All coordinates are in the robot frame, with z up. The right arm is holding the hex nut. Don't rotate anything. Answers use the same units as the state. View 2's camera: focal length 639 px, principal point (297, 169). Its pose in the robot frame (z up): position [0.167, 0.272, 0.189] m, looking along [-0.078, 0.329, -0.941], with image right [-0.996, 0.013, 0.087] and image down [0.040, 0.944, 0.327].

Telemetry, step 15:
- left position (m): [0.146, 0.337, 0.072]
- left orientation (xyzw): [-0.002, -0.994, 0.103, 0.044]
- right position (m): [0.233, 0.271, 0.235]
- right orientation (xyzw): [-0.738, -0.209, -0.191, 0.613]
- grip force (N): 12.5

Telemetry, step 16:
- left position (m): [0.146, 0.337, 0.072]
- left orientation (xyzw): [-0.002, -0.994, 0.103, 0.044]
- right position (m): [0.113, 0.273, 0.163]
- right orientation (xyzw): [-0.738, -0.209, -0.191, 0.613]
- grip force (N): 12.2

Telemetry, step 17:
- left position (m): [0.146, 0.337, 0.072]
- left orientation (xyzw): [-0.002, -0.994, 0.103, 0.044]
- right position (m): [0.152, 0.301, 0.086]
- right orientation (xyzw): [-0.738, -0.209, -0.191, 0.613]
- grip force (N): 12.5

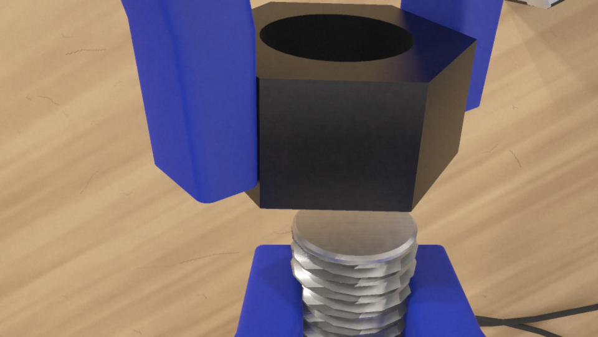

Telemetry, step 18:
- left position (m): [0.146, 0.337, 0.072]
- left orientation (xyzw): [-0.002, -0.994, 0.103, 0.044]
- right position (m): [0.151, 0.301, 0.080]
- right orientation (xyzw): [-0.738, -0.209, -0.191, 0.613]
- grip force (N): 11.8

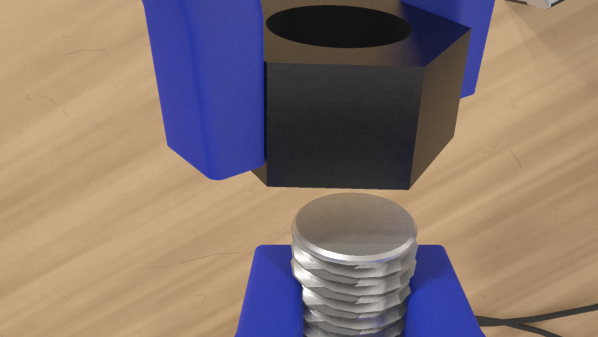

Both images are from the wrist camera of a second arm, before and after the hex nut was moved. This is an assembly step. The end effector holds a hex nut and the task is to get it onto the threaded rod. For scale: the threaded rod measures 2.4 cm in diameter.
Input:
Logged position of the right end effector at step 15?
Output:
[0.233, 0.271, 0.235]
